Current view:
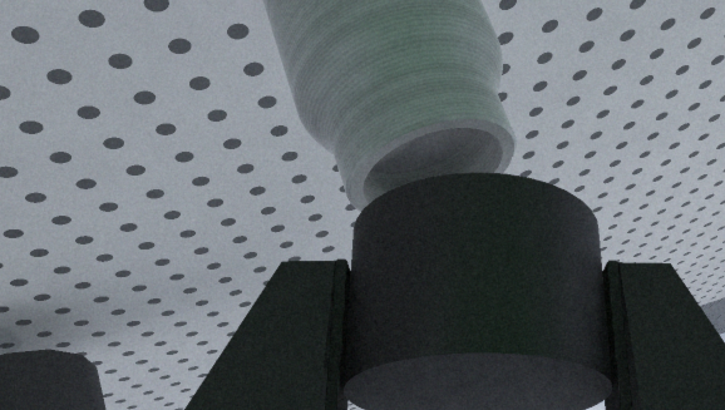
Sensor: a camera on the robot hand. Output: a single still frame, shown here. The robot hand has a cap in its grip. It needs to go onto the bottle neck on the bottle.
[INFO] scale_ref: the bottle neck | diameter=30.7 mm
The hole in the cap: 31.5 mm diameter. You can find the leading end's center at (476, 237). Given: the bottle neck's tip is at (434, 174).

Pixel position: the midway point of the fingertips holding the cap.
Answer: (476, 272)
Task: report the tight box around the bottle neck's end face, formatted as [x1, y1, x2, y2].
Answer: [350, 119, 514, 219]
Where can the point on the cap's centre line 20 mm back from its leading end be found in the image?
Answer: (477, 365)
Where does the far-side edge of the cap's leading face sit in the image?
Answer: (489, 286)
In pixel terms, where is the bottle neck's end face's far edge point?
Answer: (448, 209)
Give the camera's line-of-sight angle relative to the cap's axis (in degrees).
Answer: 62°
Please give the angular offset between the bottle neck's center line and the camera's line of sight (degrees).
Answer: 61°
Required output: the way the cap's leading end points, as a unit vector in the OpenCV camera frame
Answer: [-0.01, -0.92, 0.39]
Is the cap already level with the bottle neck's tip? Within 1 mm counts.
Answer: No
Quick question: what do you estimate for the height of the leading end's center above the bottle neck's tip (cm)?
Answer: 1.86 cm
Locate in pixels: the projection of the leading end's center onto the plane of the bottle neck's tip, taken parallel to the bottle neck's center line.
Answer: (437, 136)
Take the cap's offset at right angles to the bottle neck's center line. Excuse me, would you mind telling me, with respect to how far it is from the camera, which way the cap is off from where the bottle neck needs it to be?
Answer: Too near the camera
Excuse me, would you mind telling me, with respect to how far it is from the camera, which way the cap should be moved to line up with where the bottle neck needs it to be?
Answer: Farther from the camera
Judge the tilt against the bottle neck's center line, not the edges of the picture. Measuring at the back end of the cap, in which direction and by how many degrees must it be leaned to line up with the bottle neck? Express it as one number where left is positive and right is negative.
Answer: -18°
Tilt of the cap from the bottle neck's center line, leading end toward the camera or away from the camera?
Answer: Away
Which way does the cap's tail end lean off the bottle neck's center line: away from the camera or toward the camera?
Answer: Toward
